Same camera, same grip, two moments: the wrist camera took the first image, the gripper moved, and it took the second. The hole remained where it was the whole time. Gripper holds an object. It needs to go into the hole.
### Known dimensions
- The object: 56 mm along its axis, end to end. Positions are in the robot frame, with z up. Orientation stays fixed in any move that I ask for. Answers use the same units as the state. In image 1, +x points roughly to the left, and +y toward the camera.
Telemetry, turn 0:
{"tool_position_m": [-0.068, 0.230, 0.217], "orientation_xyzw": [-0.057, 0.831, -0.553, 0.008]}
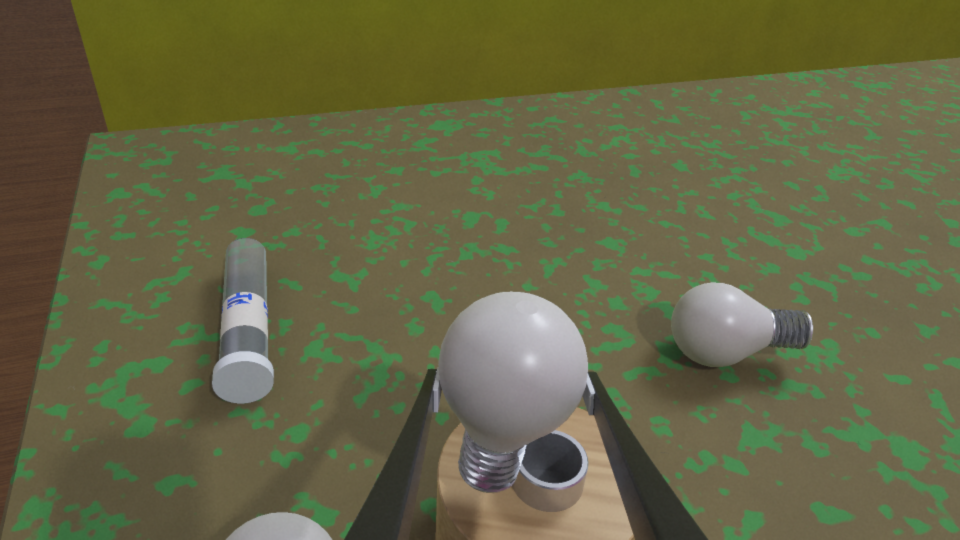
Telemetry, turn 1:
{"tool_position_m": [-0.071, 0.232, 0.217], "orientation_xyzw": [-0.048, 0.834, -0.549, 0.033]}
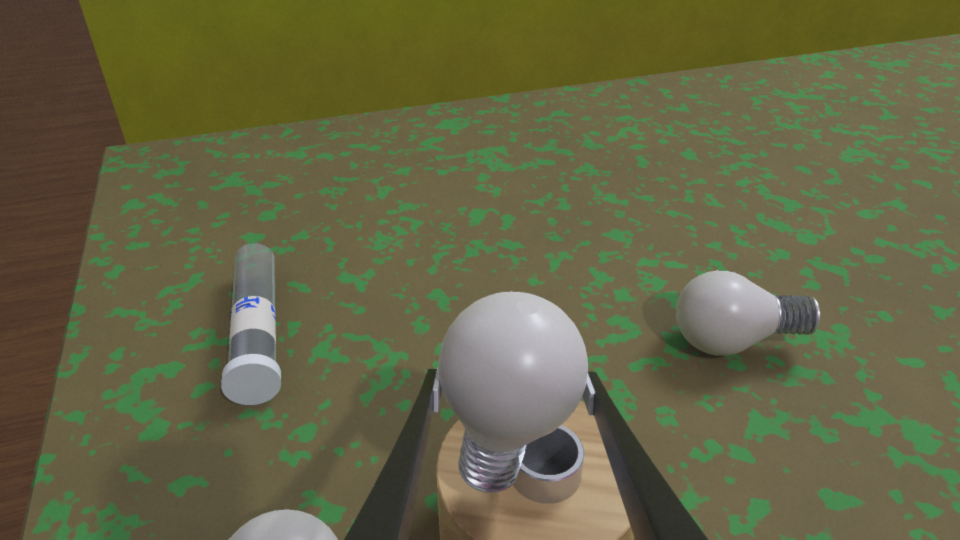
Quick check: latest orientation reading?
[-0.048, 0.834, -0.549, 0.033]

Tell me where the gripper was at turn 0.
[-0.068, 0.230, 0.217]

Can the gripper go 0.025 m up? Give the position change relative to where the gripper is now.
[0.000, 0.000, 0.025]
